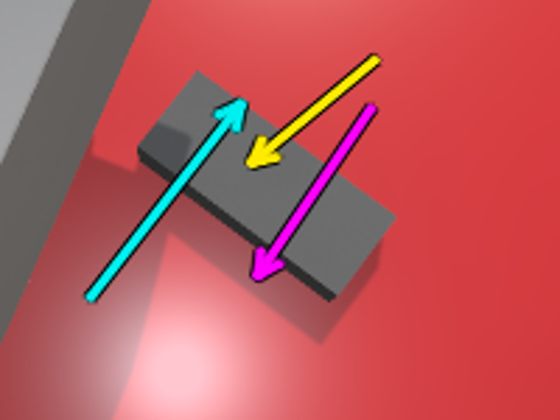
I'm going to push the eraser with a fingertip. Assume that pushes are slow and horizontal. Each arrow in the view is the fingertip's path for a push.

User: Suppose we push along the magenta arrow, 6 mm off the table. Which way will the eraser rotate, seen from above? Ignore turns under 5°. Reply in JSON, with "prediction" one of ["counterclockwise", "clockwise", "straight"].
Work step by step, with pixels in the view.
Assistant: The push goes from (371, 108) to (257, 276).
In the view, it goes mostly down.
The center of mass is at (263, 187).
The push's line passes right of the center of mass.
Pushing down, right of the center of mass, turns it clockwise.
Answer: {"prediction": "clockwise"}
